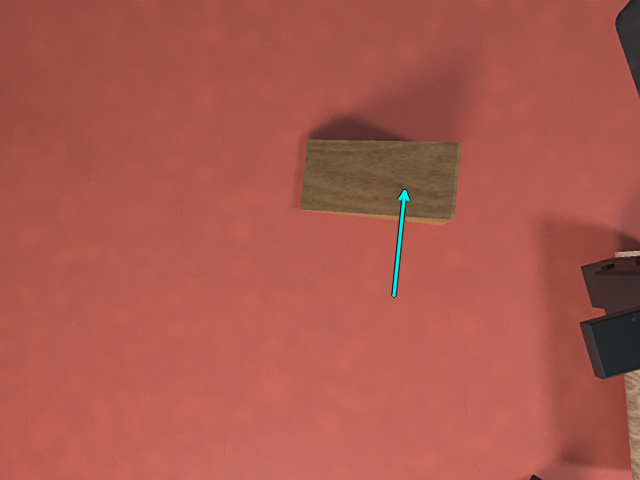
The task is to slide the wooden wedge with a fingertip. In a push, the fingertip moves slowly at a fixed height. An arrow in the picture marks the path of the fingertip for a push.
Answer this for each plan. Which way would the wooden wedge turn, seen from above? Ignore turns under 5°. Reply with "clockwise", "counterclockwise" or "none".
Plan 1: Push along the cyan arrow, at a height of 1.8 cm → counterclockwise
